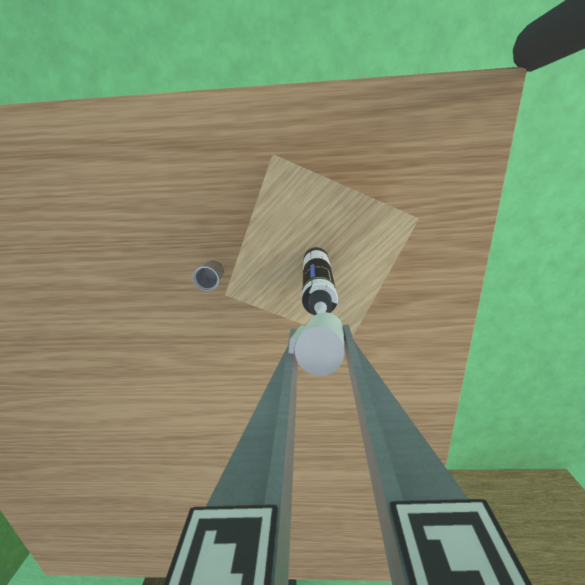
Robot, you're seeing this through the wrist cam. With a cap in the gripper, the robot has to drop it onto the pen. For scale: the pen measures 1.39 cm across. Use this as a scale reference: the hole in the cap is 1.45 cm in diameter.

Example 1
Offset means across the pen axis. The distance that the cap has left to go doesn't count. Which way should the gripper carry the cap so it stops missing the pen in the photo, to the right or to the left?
It should carry it to the left.
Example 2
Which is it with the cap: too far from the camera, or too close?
Too close to the camera, 1 mm.
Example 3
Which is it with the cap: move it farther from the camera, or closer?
Move it farther from the camera, 1 mm.
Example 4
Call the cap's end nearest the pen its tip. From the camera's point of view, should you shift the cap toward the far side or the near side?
The far side
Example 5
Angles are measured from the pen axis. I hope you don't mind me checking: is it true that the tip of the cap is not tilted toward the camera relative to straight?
Yes
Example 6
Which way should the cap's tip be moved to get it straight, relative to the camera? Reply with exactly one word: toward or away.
toward
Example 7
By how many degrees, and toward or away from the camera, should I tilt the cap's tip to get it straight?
20 degrees, toward the camera.
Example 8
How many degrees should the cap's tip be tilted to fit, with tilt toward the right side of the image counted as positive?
-5°
